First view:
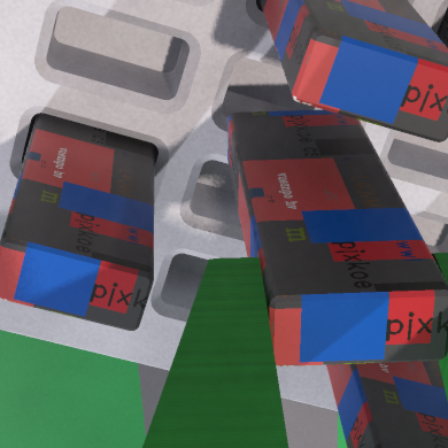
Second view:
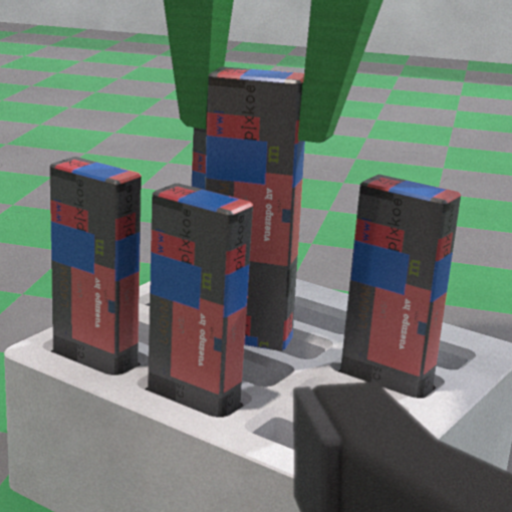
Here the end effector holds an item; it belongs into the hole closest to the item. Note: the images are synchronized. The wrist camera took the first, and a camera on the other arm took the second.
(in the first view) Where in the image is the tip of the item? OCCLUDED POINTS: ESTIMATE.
(291, 136)

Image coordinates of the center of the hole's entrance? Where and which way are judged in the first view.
(292, 107)

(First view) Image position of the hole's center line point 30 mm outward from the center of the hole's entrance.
(312, 166)

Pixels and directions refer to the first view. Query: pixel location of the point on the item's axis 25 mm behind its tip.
(310, 189)

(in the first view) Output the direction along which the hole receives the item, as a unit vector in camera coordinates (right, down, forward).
[-0.03, -0.48, 0.88]

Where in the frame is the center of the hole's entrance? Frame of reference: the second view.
(239, 362)

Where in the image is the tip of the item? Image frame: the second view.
(247, 338)

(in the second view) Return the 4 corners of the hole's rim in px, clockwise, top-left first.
(189, 356), (214, 341), (290, 368), (265, 384)

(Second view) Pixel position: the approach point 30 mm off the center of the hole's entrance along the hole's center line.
(245, 259)

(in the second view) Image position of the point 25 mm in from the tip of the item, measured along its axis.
(250, 251)

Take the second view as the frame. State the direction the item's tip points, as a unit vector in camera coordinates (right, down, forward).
[-0.01, 0.92, 0.40]

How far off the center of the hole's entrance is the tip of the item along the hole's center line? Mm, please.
5.8 mm

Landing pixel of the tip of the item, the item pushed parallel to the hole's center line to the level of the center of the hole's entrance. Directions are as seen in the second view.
(245, 357)

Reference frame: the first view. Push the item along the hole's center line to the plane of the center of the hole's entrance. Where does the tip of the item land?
(287, 126)

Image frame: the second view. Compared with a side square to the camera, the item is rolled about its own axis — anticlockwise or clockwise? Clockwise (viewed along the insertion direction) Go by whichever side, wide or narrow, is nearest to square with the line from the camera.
clockwise

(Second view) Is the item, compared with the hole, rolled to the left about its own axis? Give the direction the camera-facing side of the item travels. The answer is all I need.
no

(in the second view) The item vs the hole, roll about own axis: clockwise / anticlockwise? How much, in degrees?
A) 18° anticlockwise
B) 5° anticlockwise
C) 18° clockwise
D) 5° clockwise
A

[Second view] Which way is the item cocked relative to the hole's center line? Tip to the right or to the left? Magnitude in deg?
right, 1°

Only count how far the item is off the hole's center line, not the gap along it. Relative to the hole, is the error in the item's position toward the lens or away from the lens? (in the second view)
Away from the lens

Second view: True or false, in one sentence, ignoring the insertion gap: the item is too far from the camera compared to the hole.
True, it is too far from the camera.

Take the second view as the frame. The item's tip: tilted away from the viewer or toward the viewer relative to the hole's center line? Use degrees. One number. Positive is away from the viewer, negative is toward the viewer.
0
